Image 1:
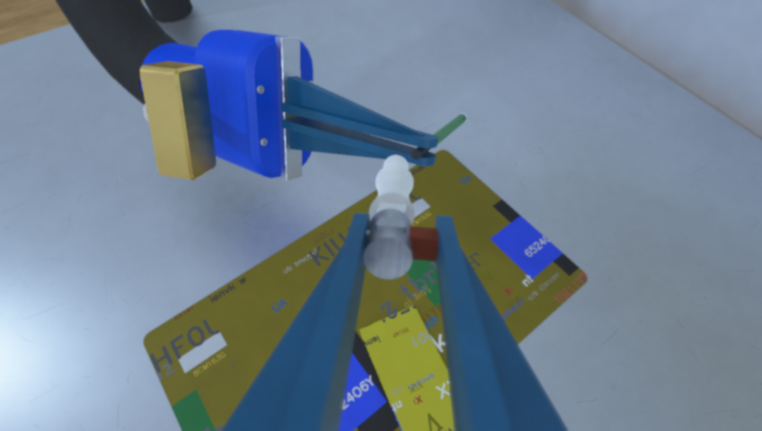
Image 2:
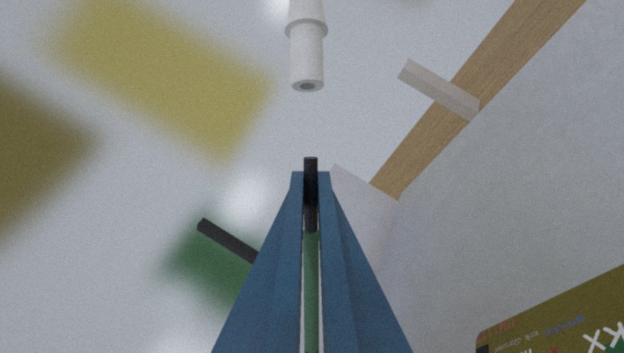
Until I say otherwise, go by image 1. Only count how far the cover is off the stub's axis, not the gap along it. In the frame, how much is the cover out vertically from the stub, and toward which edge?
1 mm, toward the top edge

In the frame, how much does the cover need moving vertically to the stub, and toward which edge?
1 mm, toward the bottom edge

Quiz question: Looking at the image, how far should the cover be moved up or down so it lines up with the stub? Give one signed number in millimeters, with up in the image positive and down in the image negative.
-1 mm

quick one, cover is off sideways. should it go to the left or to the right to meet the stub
to the right

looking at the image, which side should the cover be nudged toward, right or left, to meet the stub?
right

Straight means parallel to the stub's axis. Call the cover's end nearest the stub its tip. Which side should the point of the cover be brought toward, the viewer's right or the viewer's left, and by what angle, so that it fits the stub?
The viewer's right, 20°

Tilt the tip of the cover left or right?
Right
